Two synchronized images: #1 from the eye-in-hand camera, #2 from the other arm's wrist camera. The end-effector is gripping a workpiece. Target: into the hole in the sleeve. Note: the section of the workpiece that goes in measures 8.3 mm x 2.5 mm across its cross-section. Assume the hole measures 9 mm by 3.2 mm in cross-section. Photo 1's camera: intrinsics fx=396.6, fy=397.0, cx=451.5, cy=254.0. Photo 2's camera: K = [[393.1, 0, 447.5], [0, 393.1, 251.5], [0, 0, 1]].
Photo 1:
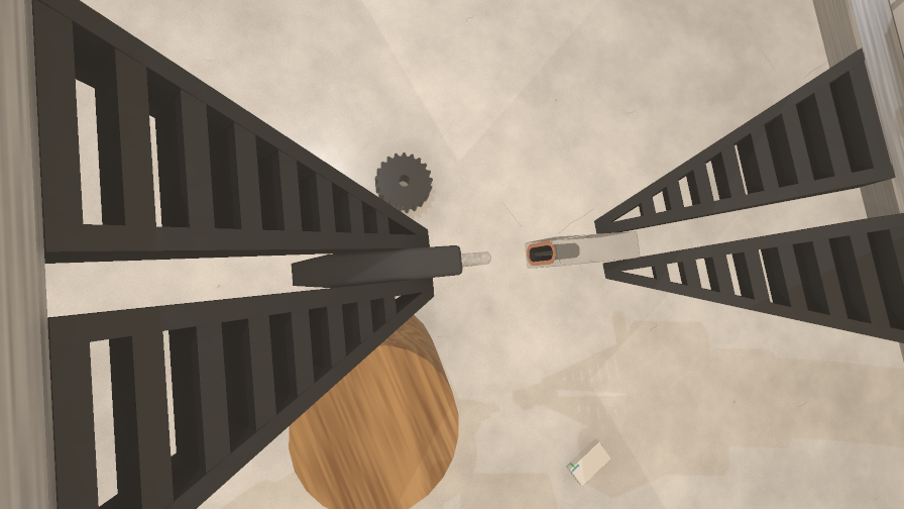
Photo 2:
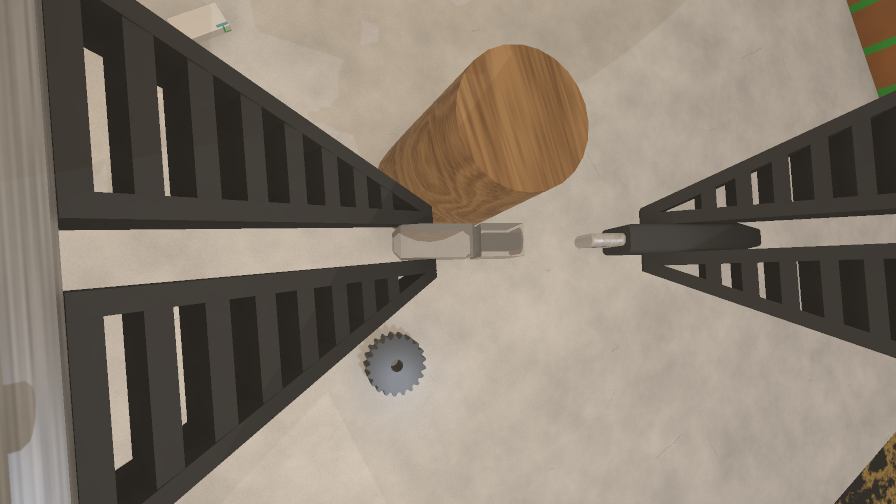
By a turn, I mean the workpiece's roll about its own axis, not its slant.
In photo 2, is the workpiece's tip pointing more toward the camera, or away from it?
toward
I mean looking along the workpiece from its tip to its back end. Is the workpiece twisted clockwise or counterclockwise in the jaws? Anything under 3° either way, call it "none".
none
